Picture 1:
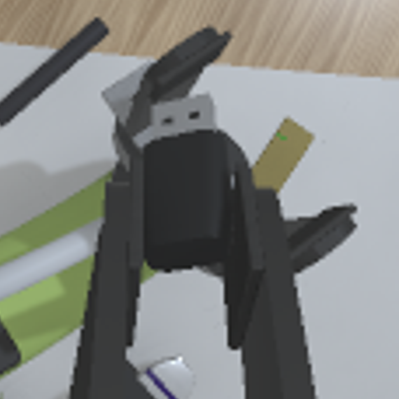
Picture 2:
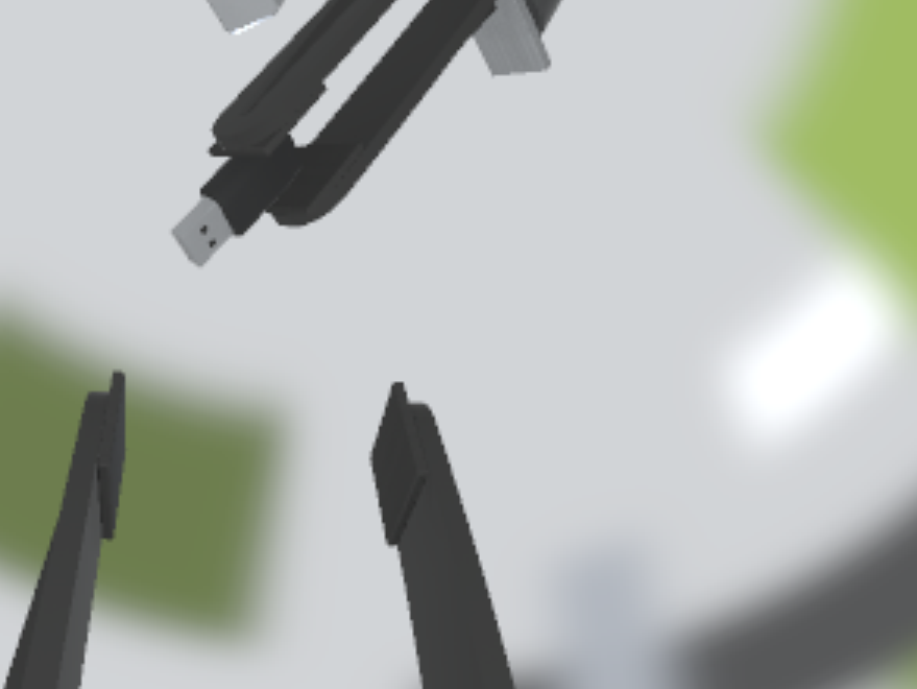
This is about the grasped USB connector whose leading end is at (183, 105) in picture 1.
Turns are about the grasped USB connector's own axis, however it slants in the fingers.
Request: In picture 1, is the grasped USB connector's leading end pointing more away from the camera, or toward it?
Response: Away
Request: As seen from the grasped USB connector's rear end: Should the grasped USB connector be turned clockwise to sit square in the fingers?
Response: Yes
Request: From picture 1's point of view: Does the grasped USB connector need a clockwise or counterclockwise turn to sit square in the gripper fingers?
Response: Clockwise
